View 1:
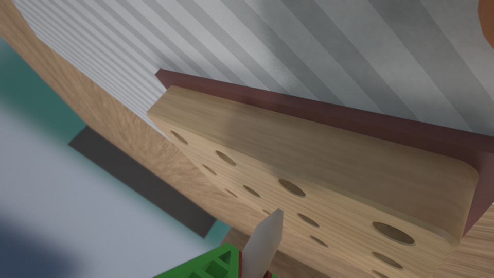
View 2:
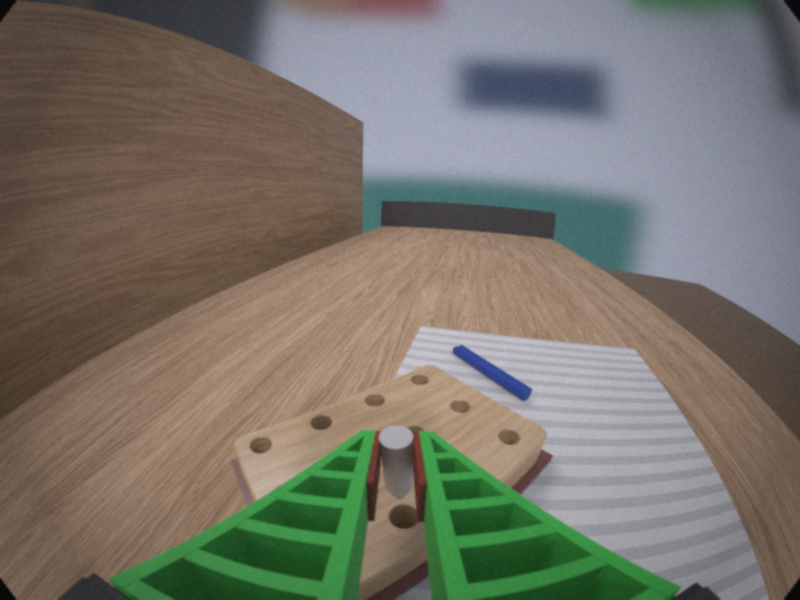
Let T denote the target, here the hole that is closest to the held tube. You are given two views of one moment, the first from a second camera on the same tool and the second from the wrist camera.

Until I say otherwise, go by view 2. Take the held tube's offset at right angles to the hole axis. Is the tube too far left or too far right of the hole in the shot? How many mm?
Left, 2.2 mm
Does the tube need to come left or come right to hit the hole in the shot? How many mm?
Right, 2.2 mm
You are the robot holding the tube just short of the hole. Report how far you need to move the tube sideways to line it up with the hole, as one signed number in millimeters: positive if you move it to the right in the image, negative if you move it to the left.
+2.2 mm
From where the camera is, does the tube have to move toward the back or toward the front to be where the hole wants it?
front
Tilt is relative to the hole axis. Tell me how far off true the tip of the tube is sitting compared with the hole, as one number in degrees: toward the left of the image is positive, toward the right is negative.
-3°
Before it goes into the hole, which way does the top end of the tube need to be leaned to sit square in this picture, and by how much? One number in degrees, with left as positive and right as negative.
-3°
